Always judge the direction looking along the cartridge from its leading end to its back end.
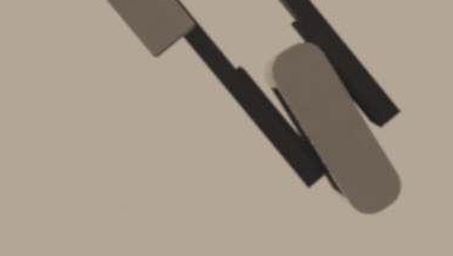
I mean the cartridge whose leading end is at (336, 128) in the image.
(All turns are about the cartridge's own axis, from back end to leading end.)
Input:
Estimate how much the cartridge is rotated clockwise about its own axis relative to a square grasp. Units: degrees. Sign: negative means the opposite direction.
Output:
8
